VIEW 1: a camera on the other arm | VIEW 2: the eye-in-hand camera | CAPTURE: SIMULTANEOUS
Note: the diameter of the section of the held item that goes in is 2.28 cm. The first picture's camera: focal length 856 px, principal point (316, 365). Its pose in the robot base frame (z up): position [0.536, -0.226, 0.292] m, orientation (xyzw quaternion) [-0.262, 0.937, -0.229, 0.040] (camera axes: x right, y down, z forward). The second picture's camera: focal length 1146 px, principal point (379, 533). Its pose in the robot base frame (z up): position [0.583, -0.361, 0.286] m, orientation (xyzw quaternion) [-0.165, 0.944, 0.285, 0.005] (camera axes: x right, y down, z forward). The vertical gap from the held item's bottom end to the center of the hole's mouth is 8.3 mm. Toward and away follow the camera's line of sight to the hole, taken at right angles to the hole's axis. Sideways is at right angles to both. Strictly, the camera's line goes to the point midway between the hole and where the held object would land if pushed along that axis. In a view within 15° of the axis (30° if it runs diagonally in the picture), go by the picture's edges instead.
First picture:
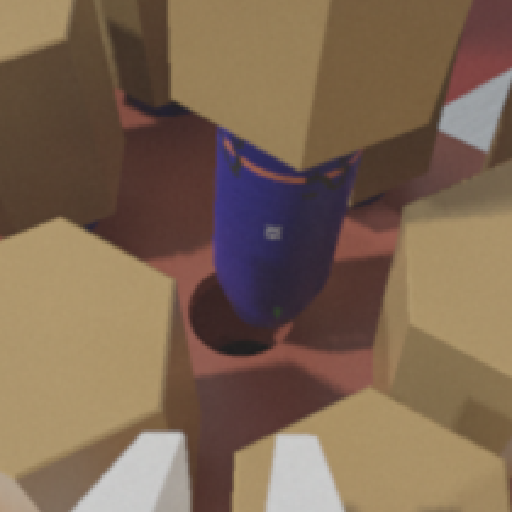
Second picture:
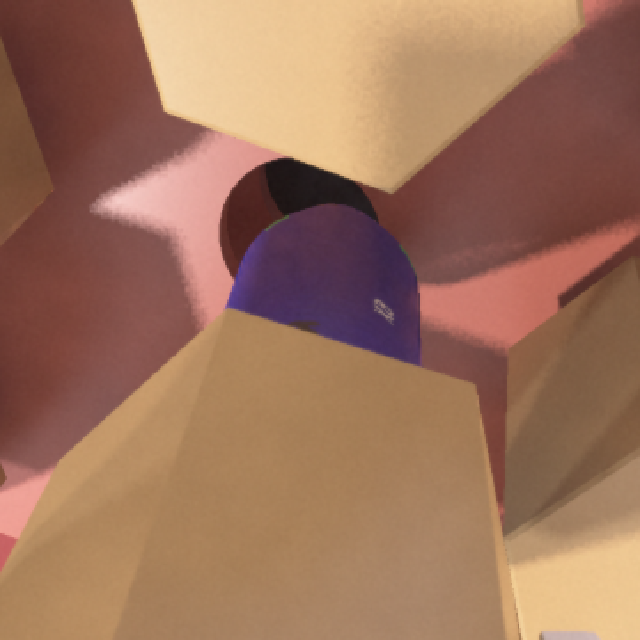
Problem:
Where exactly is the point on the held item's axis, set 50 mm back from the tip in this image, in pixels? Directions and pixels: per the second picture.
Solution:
(306, 438)
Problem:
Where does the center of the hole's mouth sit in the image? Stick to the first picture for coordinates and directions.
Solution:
(241, 310)
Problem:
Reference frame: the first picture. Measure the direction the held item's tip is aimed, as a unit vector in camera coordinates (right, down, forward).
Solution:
[-0.13, 0.43, 0.89]
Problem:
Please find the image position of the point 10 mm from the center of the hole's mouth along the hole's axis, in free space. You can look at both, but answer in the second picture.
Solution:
(287, 265)
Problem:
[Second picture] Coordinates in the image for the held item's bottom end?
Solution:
(333, 262)
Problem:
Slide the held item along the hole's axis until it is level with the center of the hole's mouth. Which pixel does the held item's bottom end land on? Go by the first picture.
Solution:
(267, 315)
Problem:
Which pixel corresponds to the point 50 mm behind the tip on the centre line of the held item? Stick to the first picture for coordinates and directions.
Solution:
(291, 133)
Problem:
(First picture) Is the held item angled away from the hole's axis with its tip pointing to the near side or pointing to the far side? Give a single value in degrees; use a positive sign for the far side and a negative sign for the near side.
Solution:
1
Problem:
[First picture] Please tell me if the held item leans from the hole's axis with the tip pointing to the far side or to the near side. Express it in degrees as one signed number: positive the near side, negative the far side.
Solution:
-1
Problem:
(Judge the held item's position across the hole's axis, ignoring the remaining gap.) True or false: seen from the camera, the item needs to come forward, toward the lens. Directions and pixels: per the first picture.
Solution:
False
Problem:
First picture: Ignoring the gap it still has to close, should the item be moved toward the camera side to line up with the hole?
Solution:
No
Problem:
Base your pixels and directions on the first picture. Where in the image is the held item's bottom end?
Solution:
(267, 295)
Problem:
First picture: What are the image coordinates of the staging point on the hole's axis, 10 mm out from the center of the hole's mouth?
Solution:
(239, 285)
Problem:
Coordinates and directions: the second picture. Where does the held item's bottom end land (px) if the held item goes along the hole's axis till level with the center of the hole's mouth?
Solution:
(341, 242)
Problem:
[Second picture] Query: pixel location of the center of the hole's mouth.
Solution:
(300, 241)
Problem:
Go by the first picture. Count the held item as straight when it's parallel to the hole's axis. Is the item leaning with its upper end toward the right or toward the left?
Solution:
Its upper end is leaning toward the right.
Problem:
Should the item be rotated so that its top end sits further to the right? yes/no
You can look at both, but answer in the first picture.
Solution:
no
